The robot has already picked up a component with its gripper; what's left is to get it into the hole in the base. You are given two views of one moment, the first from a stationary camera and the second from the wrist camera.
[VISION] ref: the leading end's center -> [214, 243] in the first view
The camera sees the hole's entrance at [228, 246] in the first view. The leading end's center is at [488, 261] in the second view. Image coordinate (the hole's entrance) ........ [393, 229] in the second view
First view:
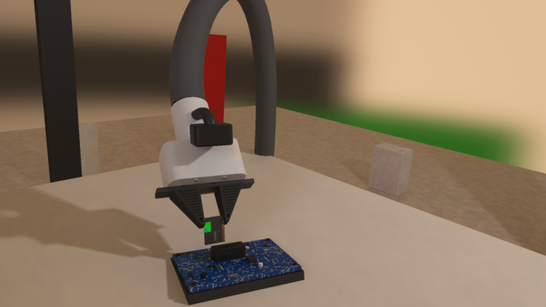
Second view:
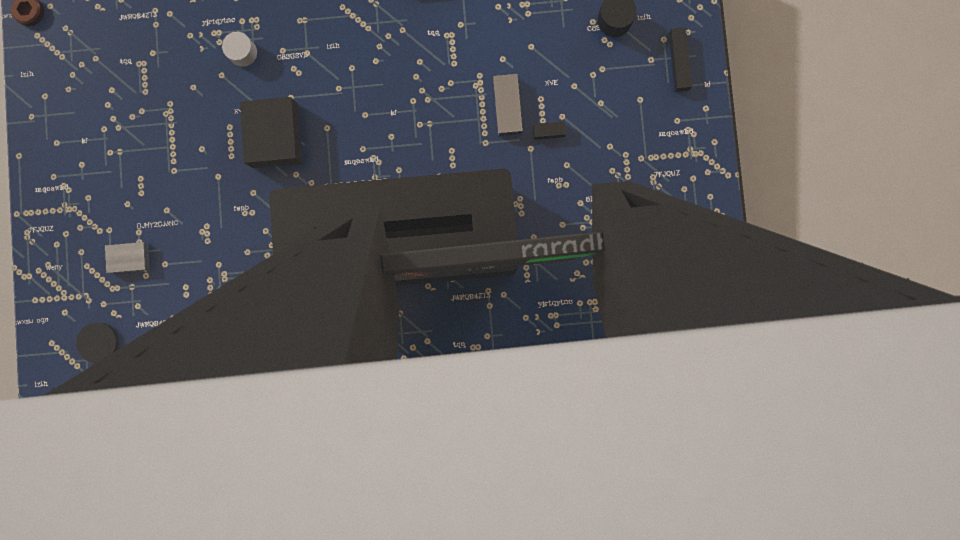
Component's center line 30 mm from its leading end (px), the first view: [213, 218]
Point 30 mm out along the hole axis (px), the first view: [228, 221]
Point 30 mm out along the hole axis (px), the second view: [356, 198]
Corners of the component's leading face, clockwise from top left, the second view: [407, 263], [567, 246], [569, 260], [409, 277]
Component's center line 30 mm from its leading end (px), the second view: [492, 253]
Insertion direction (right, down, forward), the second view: [0.02, 0.07, 1.00]
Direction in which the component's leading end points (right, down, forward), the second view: [0.00, 0.02, 1.00]
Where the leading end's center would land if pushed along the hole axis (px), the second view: [488, 263]
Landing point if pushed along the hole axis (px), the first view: [214, 245]
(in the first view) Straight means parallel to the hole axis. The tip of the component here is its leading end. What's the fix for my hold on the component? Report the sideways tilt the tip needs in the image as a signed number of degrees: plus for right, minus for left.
-2°
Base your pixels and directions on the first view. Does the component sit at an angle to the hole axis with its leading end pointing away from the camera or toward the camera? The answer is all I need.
Toward
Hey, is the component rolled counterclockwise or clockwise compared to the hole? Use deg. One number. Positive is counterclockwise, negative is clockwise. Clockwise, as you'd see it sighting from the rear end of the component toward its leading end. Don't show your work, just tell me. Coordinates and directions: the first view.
1
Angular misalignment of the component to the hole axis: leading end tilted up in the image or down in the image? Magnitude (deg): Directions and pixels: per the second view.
Up, 3°
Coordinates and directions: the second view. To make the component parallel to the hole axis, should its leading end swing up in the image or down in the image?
Down
